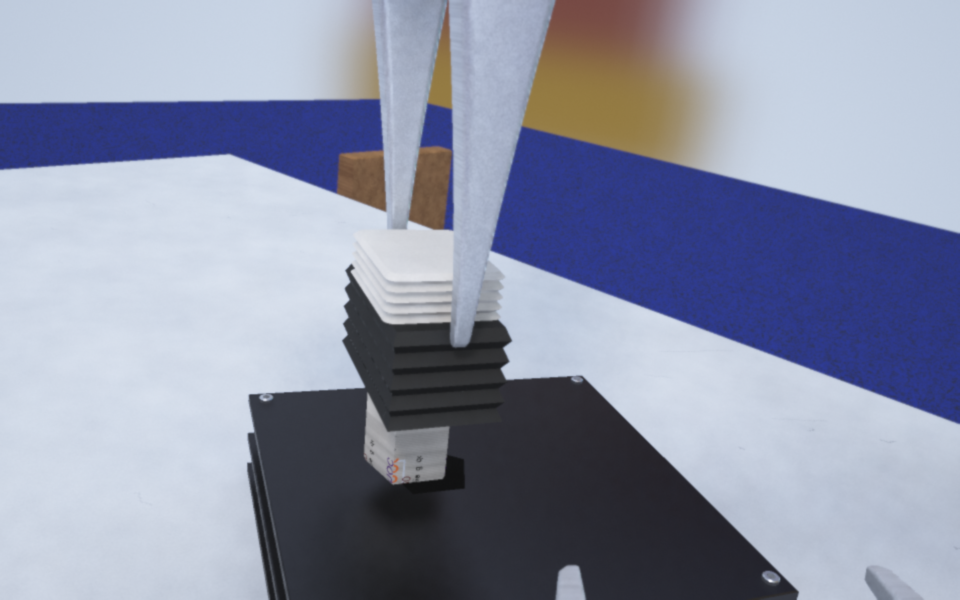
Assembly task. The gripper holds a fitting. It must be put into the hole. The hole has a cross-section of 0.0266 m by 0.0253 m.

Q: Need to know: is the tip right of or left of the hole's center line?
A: Left
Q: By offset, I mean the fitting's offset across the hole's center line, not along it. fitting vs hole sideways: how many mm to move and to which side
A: 6 mm, right
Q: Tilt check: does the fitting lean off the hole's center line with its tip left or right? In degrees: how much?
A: 1.2 degrees right
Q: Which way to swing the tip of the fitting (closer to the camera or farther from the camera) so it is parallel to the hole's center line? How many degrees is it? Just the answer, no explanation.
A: 1.1 degrees farther
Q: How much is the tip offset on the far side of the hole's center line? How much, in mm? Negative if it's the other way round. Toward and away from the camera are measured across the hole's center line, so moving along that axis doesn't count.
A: -8
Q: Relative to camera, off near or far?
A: Near
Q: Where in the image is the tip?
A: [408, 462]
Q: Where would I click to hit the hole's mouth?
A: [428, 470]
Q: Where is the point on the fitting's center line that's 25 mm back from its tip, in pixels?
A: [414, 387]
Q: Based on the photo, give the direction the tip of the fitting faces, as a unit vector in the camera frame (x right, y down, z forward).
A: [-0.10, 0.94, 0.34]
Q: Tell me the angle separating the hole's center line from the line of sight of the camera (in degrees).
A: 57.1
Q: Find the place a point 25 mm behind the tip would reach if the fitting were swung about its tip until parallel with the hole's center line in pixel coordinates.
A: [416, 388]
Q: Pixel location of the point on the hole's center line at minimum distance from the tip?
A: [430, 451]
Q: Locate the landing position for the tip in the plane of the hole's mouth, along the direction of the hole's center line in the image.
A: [406, 482]
